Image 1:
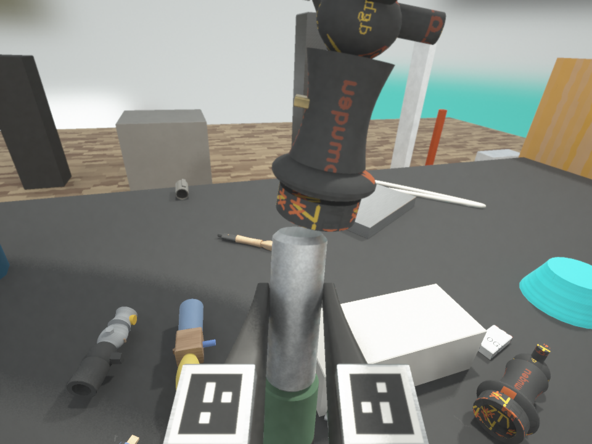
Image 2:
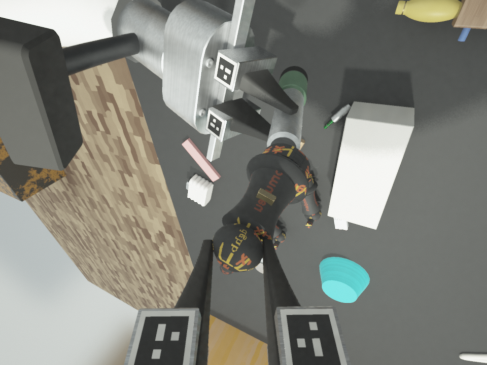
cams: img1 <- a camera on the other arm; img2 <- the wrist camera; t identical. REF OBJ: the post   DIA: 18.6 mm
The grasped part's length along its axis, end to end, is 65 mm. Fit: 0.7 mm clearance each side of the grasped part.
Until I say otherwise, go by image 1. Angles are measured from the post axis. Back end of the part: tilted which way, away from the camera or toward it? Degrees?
Toward the camera, 14°

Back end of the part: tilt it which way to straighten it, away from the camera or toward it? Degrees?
Away from the camera, 14°

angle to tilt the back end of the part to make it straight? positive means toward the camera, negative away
-14°

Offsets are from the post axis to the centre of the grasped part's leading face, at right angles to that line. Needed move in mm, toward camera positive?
4 mm

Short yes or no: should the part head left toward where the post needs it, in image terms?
Yes

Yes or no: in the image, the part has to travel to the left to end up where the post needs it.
Yes

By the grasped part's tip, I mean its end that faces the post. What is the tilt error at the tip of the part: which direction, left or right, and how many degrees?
Left, 7°
